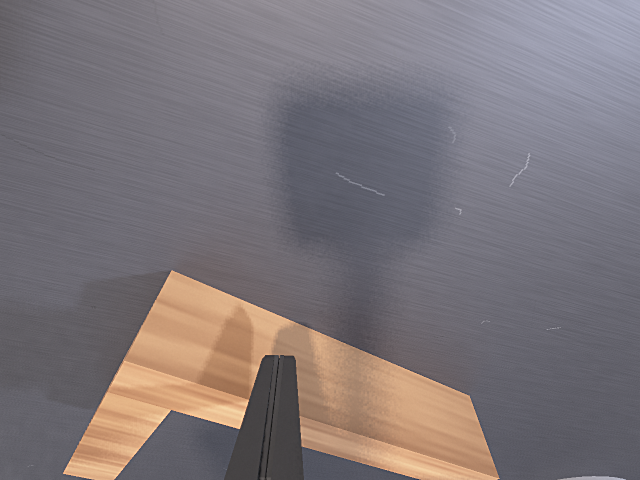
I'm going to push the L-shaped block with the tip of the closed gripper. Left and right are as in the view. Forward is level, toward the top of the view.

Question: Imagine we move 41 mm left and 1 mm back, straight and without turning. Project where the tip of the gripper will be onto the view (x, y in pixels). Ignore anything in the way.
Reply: (140, 360)

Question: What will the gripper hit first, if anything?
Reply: The L-shaped block
